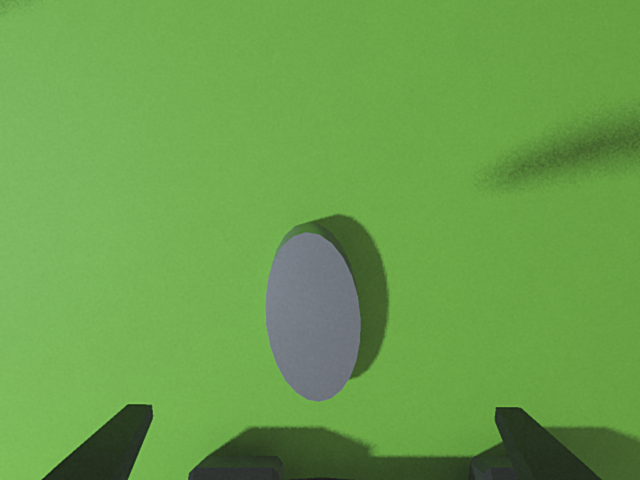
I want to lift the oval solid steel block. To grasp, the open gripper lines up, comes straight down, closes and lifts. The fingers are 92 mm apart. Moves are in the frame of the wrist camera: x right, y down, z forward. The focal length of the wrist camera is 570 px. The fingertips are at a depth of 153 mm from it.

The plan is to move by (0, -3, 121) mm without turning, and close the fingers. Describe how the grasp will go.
It's held firmly, and lifts cleanly.
